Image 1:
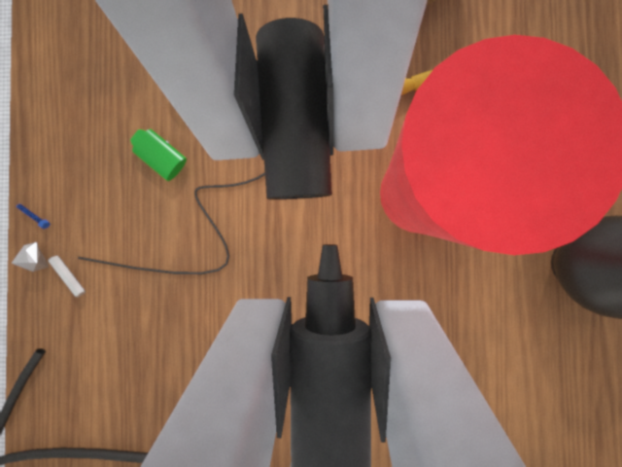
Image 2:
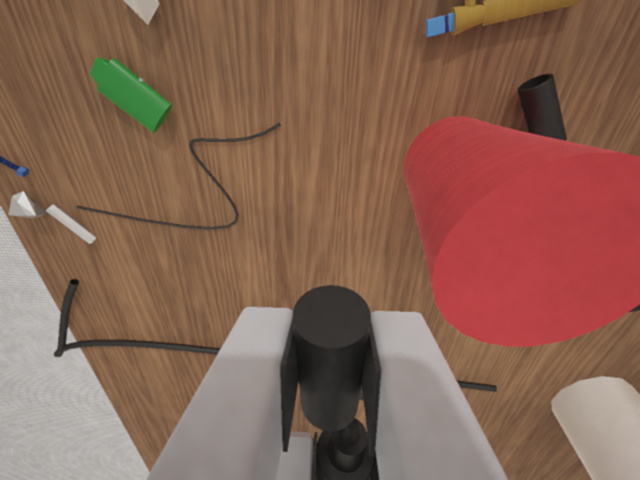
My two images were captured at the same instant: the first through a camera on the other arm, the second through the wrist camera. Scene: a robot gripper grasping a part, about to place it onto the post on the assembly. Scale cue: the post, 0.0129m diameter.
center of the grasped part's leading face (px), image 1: (299, 197)
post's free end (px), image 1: (329, 244)
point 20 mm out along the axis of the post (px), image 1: (329, 164)
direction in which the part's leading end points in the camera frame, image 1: [0.06, 1.00, 0.07]
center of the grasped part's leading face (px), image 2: (329, 400)
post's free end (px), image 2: (352, 423)
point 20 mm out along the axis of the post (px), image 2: (359, 388)
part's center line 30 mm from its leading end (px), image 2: (331, 337)
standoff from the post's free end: 11.9 mm
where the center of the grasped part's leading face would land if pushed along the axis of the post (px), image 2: (327, 419)
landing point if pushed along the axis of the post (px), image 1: (299, 244)
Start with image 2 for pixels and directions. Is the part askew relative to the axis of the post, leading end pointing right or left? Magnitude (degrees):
right, 3°
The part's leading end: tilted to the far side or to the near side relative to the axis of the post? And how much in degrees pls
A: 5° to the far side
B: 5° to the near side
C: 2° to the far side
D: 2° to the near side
C
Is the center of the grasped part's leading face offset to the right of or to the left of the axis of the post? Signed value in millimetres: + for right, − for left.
-7.6
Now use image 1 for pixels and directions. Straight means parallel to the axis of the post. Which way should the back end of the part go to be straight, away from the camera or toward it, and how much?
Away from the camera, 2 degrees.
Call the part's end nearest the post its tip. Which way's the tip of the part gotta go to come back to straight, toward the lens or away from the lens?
Toward
